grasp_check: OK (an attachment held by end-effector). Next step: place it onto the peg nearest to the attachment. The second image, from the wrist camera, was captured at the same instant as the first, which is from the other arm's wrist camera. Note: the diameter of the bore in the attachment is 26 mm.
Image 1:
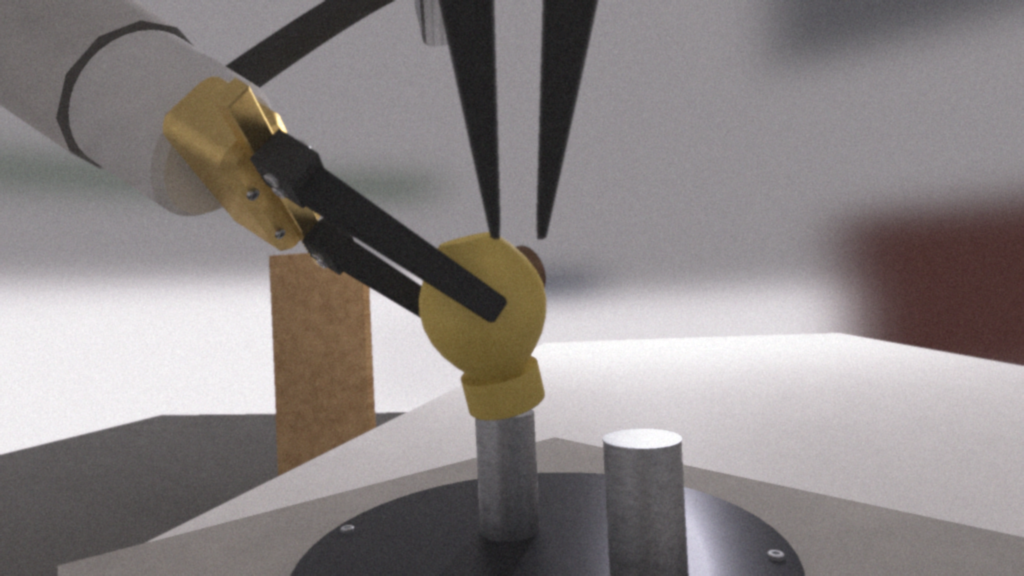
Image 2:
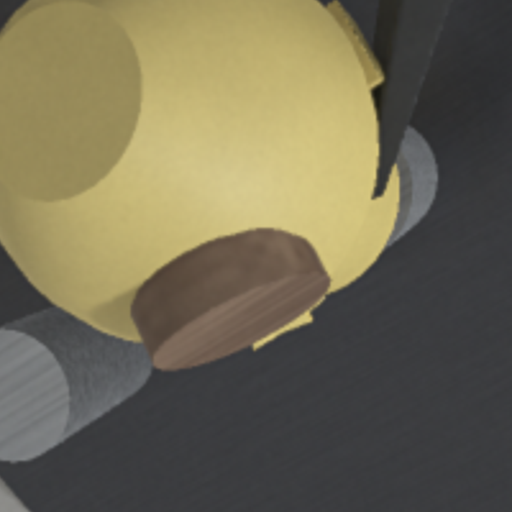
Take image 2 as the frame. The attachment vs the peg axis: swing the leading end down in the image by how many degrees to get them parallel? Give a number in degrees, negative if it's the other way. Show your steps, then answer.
Leading end at (302, 198)
50 mm back along its center line: (140, 134)
If it were straight, that would be at (217, 223)
The difference has a component of 87.2 px up in the image
At about 8.7 px/mm, that's 87.2 / 8.7 = 10.0 mm
Its back end leans asin(10.0 / 50) = 12° that way, so its leading end points down in the image
So: -12
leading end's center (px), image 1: (507, 402)
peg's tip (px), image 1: (504, 412)
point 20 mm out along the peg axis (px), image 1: (502, 363)
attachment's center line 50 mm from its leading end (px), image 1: (477, 282)
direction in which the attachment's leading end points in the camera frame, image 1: [0.22, 0.95, 0.21]
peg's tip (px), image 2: (335, 191)
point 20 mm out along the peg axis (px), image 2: (311, 198)
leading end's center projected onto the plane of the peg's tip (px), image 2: (308, 196)
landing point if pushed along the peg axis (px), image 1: (507, 414)

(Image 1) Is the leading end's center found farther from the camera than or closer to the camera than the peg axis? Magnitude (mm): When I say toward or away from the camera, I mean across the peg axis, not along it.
closer, 4.1 mm

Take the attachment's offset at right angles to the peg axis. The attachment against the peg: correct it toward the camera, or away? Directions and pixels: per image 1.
away

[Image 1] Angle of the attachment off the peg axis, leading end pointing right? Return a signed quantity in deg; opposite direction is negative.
10

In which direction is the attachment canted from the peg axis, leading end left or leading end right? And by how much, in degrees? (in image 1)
right, 10°
